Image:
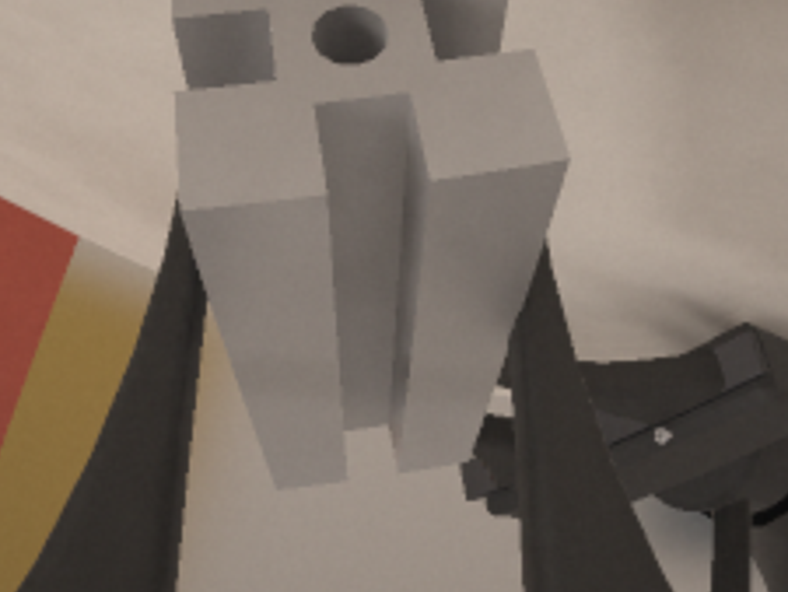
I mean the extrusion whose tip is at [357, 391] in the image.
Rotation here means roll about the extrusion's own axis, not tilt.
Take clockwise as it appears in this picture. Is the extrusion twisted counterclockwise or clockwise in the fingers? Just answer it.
counterclockwise
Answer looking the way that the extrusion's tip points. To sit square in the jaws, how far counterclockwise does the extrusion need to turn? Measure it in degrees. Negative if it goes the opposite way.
-10.0
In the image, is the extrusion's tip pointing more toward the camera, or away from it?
away
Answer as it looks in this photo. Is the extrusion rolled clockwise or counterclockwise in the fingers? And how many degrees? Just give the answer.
counterclockwise, 10.0°
